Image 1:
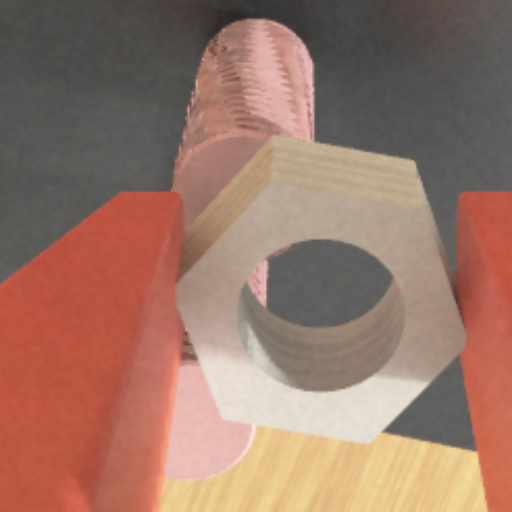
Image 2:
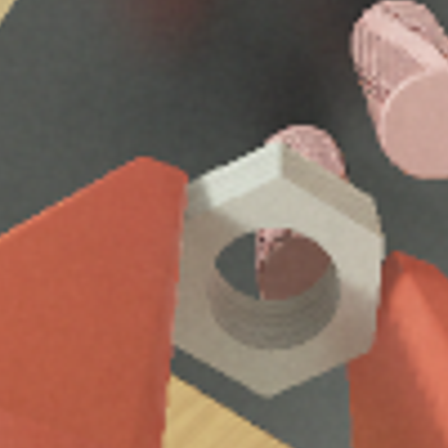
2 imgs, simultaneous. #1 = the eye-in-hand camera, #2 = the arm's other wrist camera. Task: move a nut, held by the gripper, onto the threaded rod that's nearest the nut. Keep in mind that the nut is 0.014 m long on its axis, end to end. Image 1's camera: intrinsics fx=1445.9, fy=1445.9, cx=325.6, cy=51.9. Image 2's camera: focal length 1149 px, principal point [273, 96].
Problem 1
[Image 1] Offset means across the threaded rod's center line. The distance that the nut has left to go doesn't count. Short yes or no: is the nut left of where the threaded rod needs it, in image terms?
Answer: No
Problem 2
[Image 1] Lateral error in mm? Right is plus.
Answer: 8.5 mm
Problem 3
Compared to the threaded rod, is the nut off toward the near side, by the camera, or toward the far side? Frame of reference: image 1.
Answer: Toward the far side, 4.5 mm.
